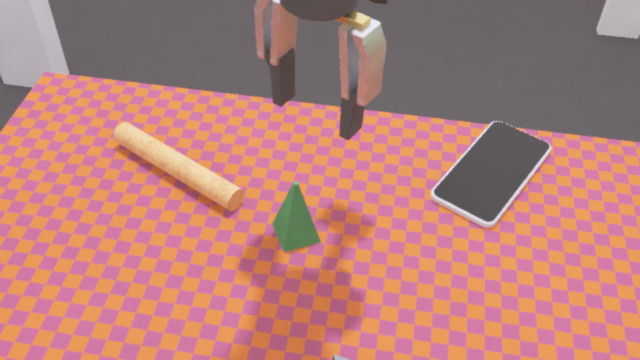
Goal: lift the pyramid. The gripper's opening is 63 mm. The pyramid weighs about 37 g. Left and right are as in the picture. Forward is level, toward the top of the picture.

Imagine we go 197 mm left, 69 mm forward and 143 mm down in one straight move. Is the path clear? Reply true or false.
false
